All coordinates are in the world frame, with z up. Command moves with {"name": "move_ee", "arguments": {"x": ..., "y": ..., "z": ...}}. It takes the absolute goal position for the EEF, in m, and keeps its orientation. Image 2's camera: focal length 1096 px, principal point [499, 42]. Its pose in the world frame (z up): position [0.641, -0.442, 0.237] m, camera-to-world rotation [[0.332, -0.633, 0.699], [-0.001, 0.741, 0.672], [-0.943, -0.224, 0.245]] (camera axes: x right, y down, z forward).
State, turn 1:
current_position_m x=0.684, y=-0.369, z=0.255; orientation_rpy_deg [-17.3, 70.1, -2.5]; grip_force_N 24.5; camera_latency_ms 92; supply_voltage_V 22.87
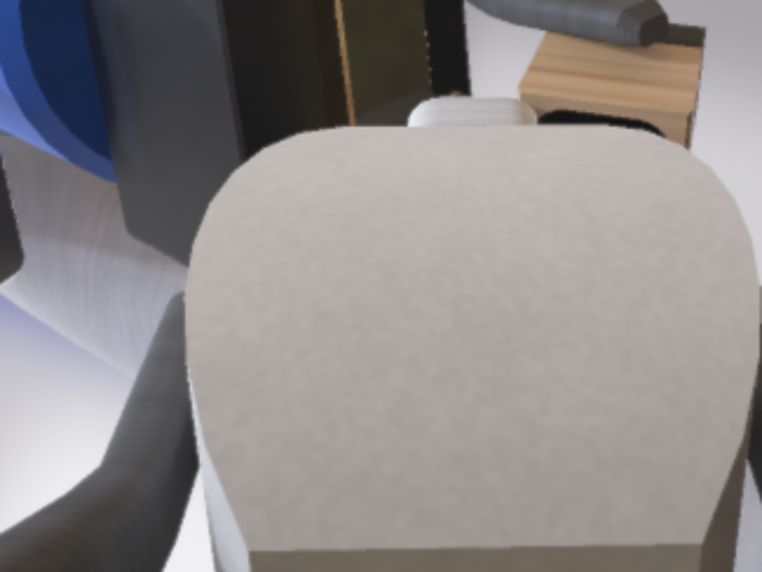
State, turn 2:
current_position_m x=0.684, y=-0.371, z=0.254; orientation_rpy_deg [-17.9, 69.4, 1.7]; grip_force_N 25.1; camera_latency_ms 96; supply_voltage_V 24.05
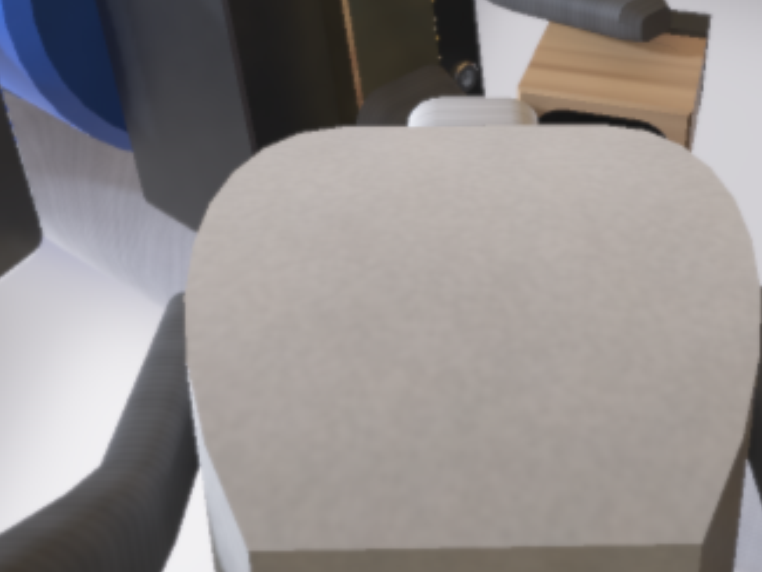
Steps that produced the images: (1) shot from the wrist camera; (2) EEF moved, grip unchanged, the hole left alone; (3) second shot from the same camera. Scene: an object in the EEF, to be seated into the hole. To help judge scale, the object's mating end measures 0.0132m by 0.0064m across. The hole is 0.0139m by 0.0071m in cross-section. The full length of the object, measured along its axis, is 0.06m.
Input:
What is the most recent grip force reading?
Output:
25.1 N
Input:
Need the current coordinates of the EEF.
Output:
x=0.684, y=-0.371, z=0.254
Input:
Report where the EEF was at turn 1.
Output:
x=0.684, y=-0.369, z=0.255
